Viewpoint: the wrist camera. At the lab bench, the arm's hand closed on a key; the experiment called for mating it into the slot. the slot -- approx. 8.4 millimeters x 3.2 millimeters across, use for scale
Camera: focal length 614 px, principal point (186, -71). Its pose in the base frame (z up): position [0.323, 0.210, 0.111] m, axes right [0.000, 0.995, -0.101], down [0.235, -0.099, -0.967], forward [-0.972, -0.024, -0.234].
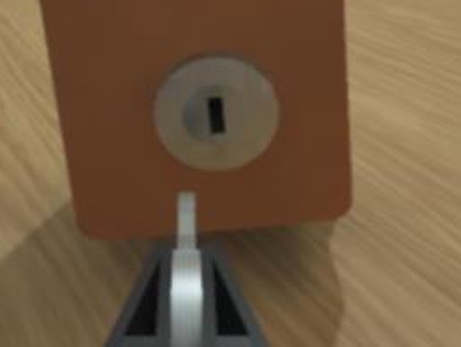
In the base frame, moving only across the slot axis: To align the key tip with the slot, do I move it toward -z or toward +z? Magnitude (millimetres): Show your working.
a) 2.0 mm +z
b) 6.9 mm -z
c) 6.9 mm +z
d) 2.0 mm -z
Move to the right ≈ 6.5 mm, along [0.00, 1.00, -0.06]
Move away from the viewer ≈ -7.3 mm, along [0.00, -0.06, -1.00]
z: 6.5 × -0.06 + -7.3 × -1.0 = 6.9 mm
So: c
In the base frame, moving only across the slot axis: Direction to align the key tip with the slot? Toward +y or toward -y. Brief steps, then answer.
Move to the right ≈ 6.5 mm, along [0.00, 1.00, -0.06]
Move away from the viewer ≈ -7.3 mm, along [0.00, -0.06, -1.00]
y: 6.5 × 1.0 + -7.3 × -0.06 = 6.9 mm
So: +y
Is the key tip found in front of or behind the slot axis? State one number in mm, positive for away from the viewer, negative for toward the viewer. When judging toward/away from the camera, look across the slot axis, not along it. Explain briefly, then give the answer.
Leading end at (186, 198), slot at (216, 115)
Gap along the axis ≈ 15.7 mm
Pushed straight in, it lands at (186, 148)
Its miss has a component of 31.7 px away from the viewer
Scale that way ≈ 4.34 px/mm
Offset = 31.7 / 4.34 = 7.3 mm
So: 7.3
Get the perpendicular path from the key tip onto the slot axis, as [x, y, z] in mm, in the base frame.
[0.0, 6.9, 6.9]
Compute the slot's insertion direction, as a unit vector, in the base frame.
[-1.00, 0.00, 0.00]
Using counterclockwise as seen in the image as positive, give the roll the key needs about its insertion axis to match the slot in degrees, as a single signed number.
6
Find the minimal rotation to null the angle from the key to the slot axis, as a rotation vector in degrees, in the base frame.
[0, 0, 0]
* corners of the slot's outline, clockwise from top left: (206, 97), (222, 96), (225, 133), (210, 134)
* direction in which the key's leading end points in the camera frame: [0.00, -0.23, 0.97]
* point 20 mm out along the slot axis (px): (221, 176)
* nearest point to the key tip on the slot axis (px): (220, 161)
